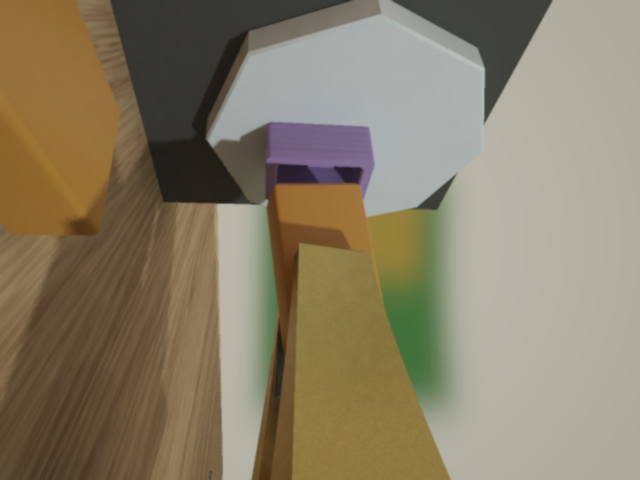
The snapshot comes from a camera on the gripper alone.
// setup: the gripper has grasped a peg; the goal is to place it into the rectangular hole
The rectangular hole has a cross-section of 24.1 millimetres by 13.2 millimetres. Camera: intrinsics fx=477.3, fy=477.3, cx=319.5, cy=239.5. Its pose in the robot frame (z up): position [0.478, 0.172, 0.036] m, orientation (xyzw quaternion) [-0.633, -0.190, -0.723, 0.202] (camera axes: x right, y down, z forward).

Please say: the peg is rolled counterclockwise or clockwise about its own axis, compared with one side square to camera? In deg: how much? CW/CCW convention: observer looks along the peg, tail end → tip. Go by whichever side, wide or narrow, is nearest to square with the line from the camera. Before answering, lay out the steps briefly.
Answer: Across its tip, its midline runs from (273, 193) to (349, 192)
Square to the camera, that would run from (273, 198) to (351, 186)
So it's rolled about 18° clockwise
Answer: 18° clockwise
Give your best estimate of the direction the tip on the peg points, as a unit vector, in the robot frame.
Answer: [-0.19, 0.98, -0.12]
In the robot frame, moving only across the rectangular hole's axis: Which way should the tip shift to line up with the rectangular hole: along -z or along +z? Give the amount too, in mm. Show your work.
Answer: Move right ≈ 1.8 mm, along [-0.15, 0.00, 0.99]
Move to the far side ≈ 6.6 mm, along [0.99, 0.00, 0.15]
z: 1.8 × 0.99 + 6.6 × 0.15 = 2.8 mm
Answer: 2.8 mm +z
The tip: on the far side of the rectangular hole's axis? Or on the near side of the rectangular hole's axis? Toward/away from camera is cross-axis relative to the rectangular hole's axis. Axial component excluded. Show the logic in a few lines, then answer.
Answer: Tip at (312, 192), rectangular hole at (318, 181)
Gap along the axis ≈ 8.9 mm
Pushed straight in, it lands at (310, 167)
Its miss has a component of 14.9 px to the near side
Scale that way ≈ 2.26 px/mm
Offset = 14.9 / 2.26 = 6.6 mm
Answer: near side
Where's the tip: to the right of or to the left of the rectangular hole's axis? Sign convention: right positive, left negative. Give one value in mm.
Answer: -1.8
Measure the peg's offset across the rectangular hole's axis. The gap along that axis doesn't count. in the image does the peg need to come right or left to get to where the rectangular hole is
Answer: right
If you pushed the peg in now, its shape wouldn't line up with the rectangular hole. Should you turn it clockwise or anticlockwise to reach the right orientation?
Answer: Turn it anticlockwise.
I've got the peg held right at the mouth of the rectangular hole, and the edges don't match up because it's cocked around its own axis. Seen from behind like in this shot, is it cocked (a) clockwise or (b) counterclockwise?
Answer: a
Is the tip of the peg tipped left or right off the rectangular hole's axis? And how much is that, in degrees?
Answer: 5° left
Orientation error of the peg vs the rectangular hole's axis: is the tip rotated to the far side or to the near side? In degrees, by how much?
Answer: 12° to the near side
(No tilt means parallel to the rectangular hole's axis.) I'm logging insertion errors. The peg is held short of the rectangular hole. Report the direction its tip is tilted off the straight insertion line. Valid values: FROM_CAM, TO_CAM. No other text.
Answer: TO_CAM
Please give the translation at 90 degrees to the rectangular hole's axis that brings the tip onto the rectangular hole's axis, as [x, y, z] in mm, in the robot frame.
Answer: [6.2, 0.0, 2.8]
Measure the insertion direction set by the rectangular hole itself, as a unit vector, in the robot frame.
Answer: [0.00, 1.00, 0.00]
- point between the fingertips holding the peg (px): (319, 279)
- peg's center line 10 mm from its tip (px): (317, 226)
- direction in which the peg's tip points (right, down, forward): [-0.14, -0.93, 0.35]
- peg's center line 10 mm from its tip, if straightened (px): (313, 223)
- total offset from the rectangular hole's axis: 6.8 mm
